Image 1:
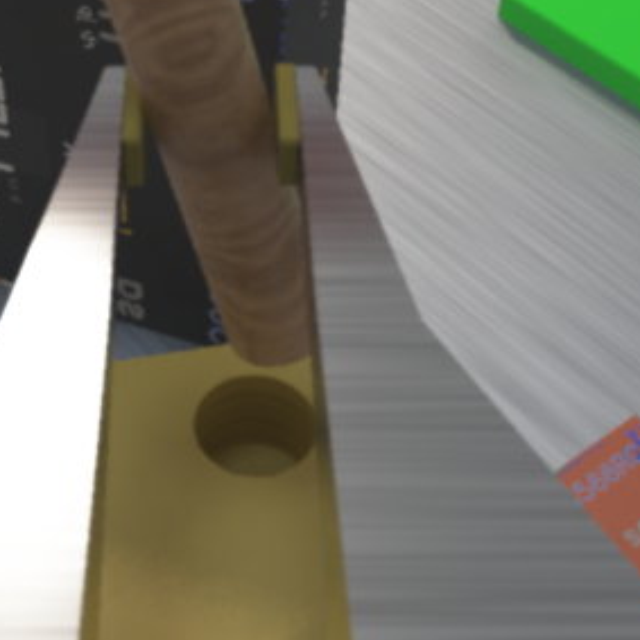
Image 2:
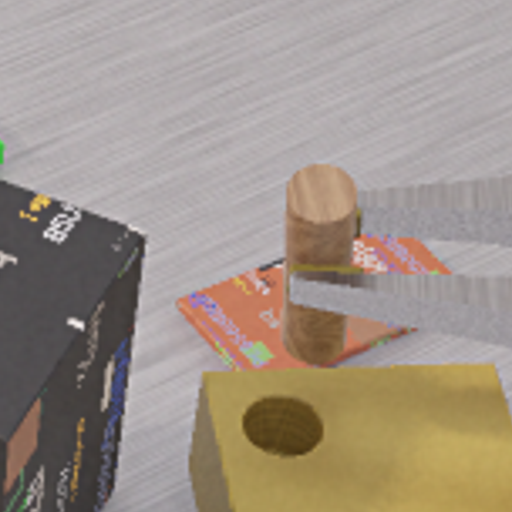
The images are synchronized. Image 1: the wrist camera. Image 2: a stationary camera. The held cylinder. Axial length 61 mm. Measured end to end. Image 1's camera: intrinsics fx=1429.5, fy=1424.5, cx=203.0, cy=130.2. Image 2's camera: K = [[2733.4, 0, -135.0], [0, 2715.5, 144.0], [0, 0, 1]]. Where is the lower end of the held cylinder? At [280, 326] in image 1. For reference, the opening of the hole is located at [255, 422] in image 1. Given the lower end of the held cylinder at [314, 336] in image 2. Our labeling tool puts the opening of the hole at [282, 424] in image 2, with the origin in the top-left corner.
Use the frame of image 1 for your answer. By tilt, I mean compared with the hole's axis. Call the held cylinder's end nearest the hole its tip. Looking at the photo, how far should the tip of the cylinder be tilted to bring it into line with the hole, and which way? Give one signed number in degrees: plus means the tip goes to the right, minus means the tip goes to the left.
-15°
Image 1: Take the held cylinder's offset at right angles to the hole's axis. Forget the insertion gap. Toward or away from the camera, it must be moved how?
Away from the camera
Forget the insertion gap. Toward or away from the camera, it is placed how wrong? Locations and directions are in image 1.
Too much toward the camera
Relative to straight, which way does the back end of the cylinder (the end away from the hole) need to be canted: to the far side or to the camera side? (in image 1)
Camera side
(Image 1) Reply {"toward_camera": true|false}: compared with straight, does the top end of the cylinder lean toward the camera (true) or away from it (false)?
{"toward_camera": false}
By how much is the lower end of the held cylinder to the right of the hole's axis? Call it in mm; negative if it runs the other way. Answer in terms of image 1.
3.0
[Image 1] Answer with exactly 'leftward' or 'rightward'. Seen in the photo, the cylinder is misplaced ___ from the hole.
rightward
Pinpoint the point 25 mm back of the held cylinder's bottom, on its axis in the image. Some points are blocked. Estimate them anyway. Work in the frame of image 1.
[236, 193]
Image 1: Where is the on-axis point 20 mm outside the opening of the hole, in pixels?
[258, 340]
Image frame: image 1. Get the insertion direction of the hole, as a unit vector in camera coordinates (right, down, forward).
[0.00, 0.73, 0.68]
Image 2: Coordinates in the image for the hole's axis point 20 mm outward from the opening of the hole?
[293, 366]
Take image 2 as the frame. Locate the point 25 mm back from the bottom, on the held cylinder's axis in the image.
[317, 280]
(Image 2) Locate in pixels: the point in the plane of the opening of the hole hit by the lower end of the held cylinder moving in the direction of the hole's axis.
[298, 417]
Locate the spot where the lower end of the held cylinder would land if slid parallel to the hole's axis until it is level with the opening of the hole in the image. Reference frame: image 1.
[274, 442]
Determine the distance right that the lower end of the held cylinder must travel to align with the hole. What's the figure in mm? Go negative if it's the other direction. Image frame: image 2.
-3.3
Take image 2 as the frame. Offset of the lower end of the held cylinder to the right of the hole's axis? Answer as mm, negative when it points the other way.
3.3
